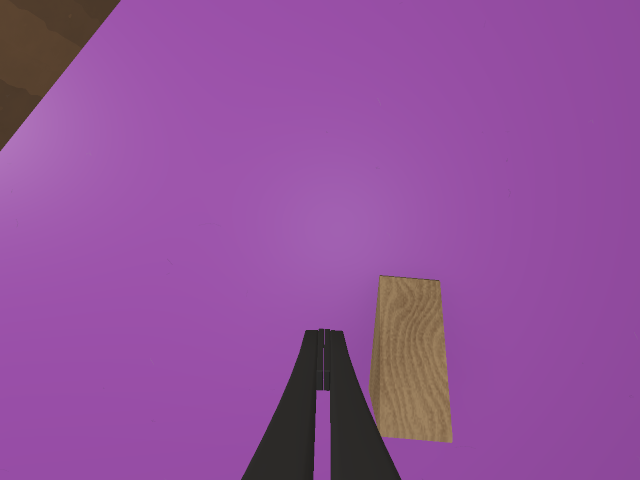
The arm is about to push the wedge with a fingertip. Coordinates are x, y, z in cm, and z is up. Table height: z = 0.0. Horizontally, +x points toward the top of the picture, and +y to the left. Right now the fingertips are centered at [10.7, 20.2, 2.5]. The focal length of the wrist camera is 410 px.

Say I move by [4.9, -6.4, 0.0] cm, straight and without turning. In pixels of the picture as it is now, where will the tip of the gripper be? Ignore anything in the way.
[470, 228]

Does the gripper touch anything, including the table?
No.

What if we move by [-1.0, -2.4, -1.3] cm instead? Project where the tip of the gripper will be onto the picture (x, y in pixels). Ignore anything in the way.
[374, 349]
